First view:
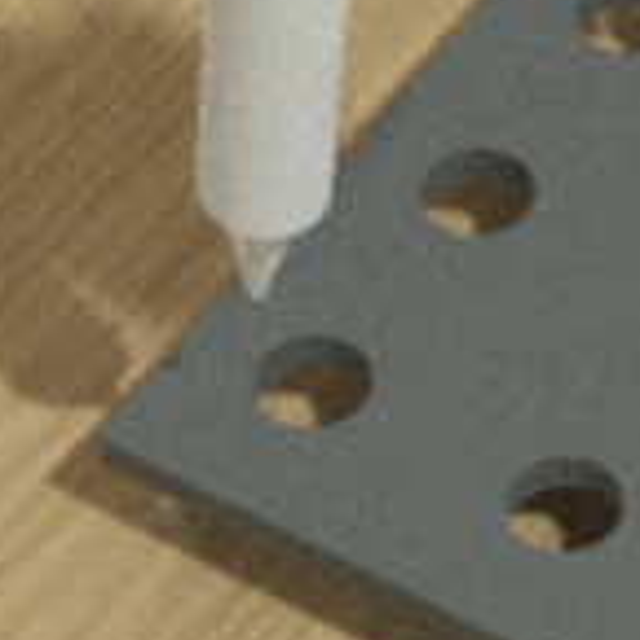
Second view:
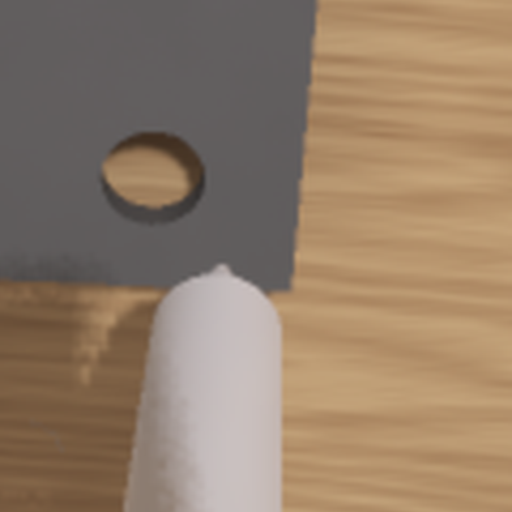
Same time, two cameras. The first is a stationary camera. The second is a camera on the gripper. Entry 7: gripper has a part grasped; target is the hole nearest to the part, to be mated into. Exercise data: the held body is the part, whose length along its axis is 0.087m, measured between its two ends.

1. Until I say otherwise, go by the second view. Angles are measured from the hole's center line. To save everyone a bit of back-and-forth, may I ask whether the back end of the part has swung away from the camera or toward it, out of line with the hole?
Toward

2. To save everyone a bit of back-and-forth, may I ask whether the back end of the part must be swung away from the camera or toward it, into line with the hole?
Away

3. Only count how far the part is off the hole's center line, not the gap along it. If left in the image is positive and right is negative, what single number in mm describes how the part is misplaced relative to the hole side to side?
-8 mm

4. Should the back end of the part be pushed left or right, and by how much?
Right, 3.1°
